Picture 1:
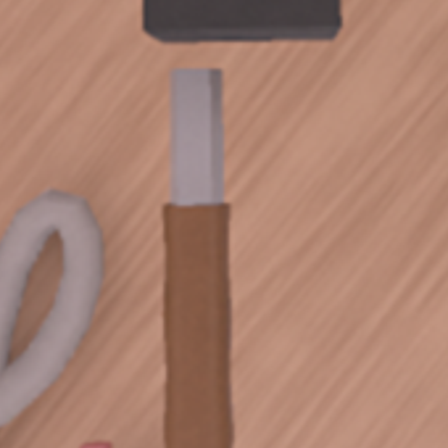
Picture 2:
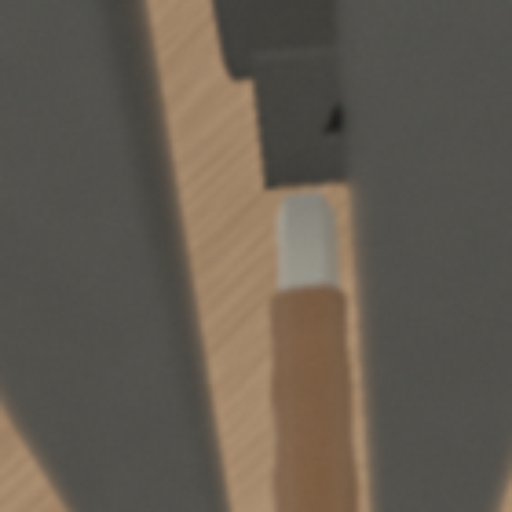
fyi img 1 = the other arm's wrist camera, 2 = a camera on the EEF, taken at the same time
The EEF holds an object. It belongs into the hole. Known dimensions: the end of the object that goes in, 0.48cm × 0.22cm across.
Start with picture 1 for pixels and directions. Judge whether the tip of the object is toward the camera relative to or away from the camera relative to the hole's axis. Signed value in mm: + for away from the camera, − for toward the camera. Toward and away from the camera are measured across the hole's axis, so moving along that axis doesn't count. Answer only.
6.2
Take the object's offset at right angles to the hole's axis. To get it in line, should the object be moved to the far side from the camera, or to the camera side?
To the camera side, 6.2 mm.
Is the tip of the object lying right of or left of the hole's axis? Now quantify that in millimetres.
Left, 4.5 mm
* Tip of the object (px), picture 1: (194, 68)
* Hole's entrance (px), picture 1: (245, 37)
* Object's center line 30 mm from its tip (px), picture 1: (198, 427)
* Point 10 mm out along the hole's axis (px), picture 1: (247, 158)
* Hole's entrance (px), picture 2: (359, 119)
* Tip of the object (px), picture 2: (304, 203)
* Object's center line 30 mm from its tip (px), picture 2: (315, 486)
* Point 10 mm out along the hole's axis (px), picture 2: (365, 204)
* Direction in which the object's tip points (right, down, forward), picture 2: [-0.02, -0.81, 0.59]
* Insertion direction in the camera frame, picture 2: [-0.02, -0.81, 0.59]
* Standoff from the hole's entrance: 2.3 mm
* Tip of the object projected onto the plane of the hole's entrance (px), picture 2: (303, 184)
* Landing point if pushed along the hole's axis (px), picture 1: (194, 42)
